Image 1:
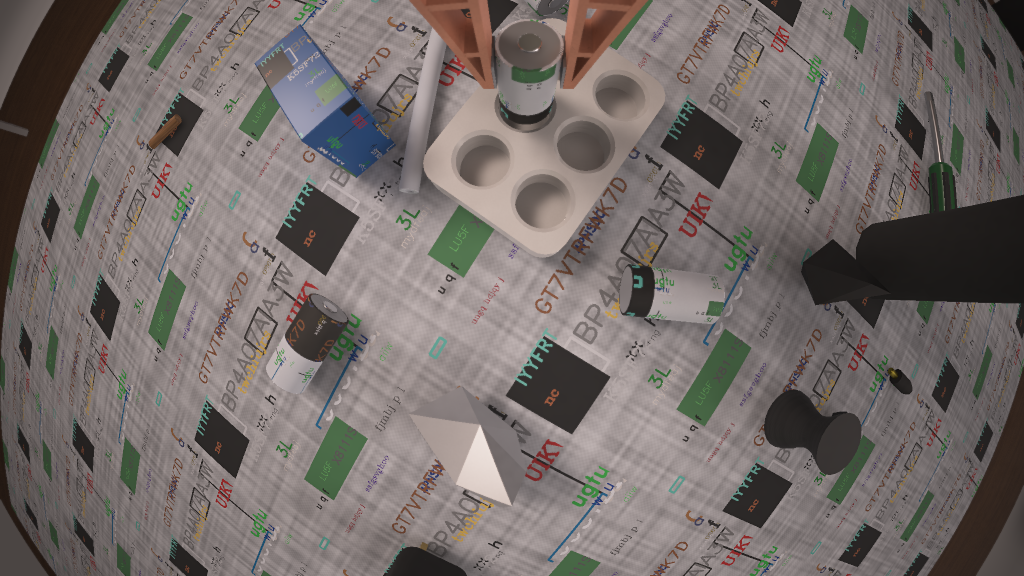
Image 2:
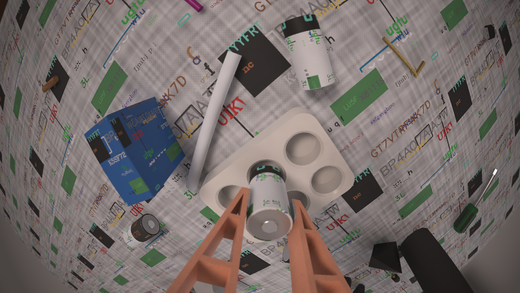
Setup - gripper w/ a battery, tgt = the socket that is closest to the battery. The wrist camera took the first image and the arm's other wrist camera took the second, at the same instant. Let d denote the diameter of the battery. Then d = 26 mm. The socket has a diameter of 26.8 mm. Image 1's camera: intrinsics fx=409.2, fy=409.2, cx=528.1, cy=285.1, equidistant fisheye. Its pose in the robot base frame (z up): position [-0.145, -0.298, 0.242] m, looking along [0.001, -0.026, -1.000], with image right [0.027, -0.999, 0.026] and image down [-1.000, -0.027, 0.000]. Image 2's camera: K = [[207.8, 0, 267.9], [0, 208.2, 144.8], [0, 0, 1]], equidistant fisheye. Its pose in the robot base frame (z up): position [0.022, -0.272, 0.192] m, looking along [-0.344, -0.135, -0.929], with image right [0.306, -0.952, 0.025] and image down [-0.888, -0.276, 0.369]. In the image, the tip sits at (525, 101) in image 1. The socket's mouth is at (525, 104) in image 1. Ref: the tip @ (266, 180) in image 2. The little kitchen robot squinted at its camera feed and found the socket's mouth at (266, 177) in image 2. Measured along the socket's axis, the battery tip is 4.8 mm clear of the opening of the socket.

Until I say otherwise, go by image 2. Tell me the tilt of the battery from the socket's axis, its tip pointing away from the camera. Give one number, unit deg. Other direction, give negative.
1
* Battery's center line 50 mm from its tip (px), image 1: (529, 43)
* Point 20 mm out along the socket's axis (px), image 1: (526, 86)
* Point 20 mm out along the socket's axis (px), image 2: (267, 191)
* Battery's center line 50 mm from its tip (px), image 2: (269, 225)
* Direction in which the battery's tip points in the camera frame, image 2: [-0.04, -0.35, 0.94]
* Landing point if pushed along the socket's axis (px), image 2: (266, 177)
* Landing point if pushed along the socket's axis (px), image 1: (525, 105)
